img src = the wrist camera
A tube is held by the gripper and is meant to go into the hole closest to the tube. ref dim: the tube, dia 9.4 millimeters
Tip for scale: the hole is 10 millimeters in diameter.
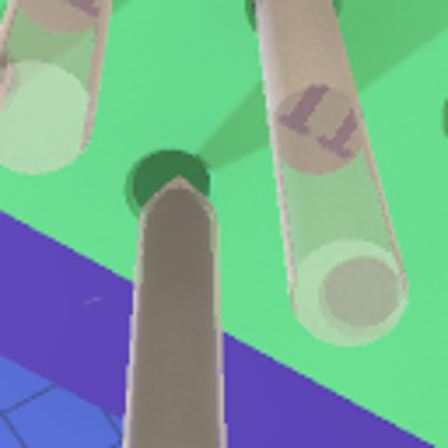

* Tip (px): (178, 185)
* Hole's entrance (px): (171, 189)
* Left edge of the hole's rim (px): (132, 189)
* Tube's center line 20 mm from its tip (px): (177, 284)
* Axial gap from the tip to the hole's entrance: 1 mm
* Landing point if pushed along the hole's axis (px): (179, 181)
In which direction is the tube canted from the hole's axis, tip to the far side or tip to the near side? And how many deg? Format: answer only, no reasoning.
0 deg
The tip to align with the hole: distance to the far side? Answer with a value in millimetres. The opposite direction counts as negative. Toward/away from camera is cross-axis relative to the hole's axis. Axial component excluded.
1
